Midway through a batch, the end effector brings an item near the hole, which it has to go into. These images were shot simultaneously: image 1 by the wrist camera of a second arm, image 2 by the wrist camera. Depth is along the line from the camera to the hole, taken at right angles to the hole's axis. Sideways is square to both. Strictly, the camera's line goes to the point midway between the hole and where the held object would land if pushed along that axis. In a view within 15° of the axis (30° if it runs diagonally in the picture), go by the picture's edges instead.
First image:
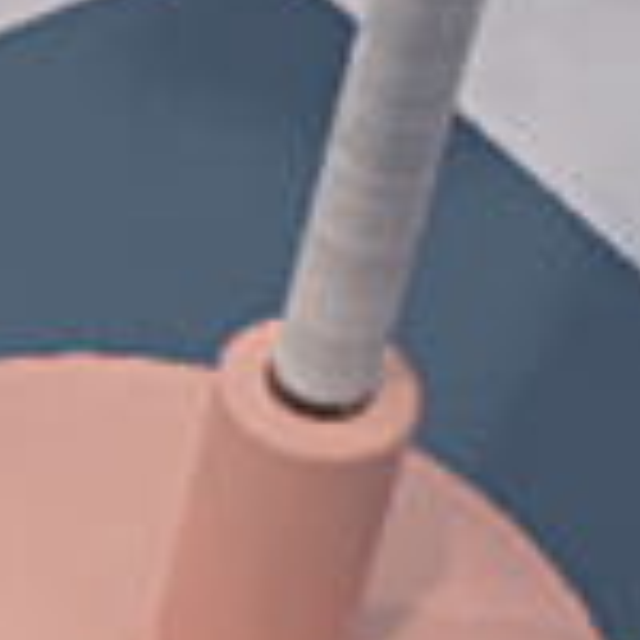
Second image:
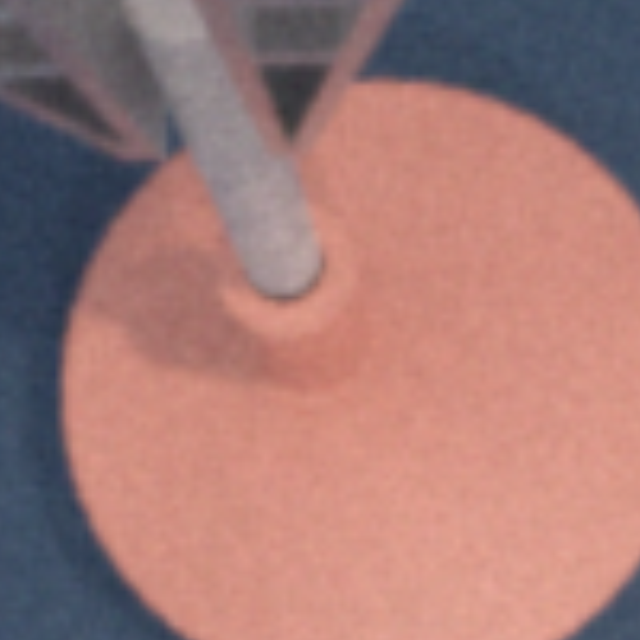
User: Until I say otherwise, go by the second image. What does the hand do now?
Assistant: It's lined up and straight, so slide it straight in.
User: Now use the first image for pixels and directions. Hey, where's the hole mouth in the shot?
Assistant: (319, 383)
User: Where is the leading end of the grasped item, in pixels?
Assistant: (323, 372)
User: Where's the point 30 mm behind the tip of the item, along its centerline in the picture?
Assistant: (410, 57)
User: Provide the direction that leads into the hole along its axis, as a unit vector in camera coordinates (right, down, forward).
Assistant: [-0.03, 0.69, 0.72]
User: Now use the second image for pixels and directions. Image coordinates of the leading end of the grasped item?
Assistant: (283, 260)
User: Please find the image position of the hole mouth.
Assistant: (284, 264)
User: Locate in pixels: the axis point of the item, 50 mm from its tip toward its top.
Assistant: (207, 56)
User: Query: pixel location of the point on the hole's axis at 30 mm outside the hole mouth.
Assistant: (246, 161)
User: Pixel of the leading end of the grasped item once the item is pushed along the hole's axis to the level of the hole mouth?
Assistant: (284, 263)
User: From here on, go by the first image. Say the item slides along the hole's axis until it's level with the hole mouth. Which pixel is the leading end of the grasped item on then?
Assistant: (320, 384)
